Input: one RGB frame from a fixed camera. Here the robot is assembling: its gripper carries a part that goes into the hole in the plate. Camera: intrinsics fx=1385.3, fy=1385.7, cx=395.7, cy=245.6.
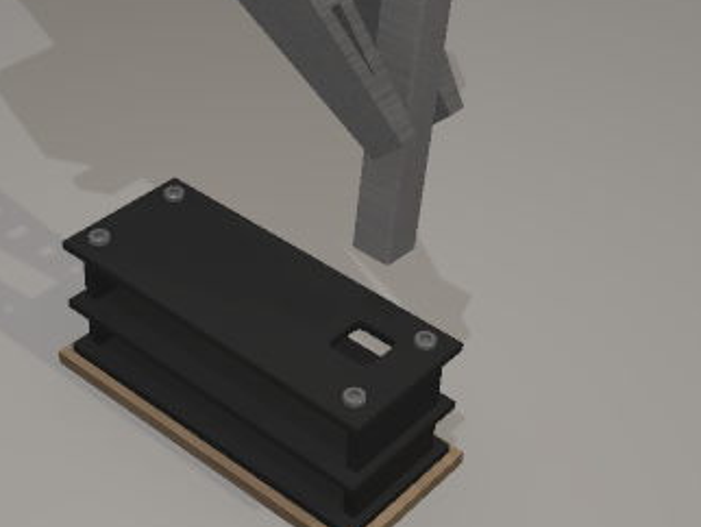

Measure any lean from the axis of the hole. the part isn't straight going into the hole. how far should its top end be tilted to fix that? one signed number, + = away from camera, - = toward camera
-2.3°

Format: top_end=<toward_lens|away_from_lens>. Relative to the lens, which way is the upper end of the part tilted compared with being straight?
top_end=away_from_lens

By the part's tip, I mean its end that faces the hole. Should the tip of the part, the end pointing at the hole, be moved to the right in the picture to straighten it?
Yes

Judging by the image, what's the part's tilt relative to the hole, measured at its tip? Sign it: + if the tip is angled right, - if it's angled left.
-2.4°

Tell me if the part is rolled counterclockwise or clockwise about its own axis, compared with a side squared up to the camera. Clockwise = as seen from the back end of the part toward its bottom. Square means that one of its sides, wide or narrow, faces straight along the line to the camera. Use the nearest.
Clockwise

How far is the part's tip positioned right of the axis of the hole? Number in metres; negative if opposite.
0.003

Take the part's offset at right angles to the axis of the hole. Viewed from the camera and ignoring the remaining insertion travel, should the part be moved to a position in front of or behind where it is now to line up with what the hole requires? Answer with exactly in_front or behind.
in_front

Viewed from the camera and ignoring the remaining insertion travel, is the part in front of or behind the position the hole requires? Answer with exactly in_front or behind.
behind

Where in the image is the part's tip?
(383,246)

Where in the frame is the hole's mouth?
(362,343)

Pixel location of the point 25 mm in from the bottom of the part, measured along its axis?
(398,133)

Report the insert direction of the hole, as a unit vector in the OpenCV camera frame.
[-0.07, 0.79, 0.62]

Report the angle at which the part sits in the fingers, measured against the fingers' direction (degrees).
44.6

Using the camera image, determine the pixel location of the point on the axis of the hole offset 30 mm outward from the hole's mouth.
(371,222)

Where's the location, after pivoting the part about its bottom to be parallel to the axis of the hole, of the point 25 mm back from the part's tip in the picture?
(392,136)

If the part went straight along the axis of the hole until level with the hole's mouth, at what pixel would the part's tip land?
(376,332)

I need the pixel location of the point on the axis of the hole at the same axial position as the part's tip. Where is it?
(368,257)

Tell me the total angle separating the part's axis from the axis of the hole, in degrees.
3.4
